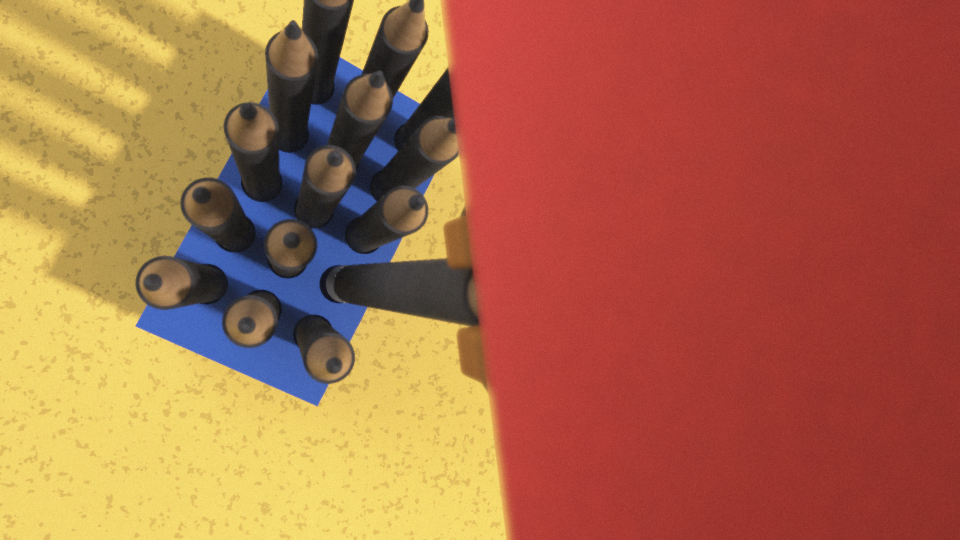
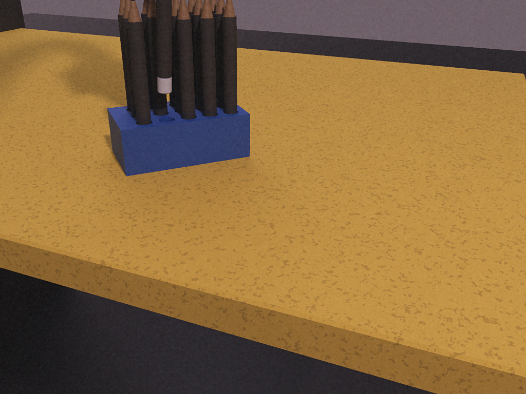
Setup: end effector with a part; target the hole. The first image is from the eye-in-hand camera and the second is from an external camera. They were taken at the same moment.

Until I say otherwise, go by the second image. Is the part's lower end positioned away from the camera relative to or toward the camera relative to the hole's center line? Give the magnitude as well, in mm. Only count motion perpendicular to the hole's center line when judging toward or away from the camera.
0 mm
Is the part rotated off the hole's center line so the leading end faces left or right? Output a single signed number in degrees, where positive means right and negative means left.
-3
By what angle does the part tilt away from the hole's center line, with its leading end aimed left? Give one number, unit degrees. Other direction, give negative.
3
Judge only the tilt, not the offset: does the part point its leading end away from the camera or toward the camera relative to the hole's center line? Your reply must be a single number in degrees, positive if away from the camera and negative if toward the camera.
5
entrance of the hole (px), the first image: (339, 284)
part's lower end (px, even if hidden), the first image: (344, 283)
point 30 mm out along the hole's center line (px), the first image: (347, 283)
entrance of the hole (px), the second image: (166, 119)
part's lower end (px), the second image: (164, 92)
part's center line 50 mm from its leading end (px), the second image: (164, 31)
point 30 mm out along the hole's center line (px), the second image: (164, 85)
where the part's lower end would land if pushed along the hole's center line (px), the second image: (166, 119)
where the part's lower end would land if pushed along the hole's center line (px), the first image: (338, 284)
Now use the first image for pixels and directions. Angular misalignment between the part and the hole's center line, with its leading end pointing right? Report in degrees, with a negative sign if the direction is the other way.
-6
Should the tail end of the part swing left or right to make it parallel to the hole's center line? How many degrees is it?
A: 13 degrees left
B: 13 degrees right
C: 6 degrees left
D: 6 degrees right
C
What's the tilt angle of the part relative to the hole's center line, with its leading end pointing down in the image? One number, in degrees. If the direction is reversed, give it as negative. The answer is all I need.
-1
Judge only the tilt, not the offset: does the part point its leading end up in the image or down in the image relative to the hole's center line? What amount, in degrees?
up, 1 degree
